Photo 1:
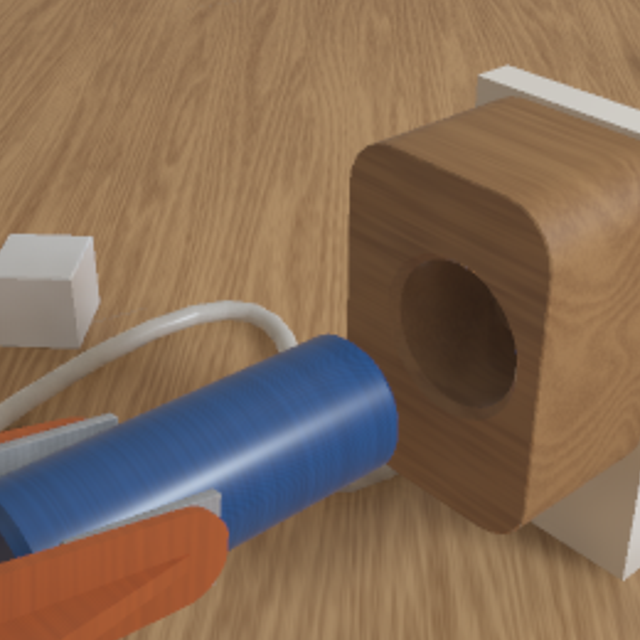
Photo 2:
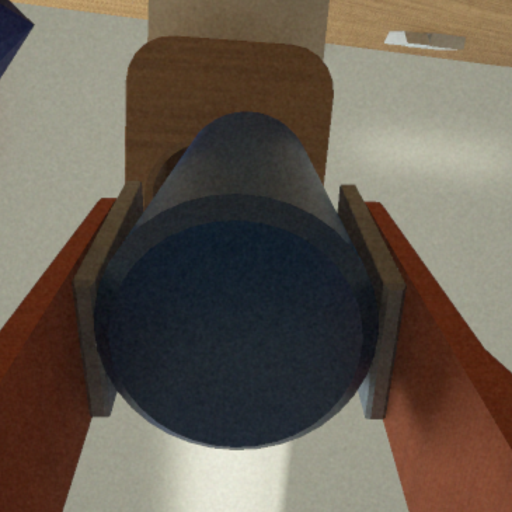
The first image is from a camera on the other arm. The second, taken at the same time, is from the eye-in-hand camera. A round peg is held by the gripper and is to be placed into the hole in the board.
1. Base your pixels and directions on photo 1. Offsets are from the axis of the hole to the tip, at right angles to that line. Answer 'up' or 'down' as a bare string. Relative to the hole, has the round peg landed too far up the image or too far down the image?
down
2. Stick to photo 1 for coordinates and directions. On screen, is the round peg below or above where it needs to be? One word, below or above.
below
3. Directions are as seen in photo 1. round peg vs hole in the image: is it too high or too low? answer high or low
low
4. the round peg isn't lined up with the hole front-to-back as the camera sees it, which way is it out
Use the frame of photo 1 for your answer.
back, away from the camera
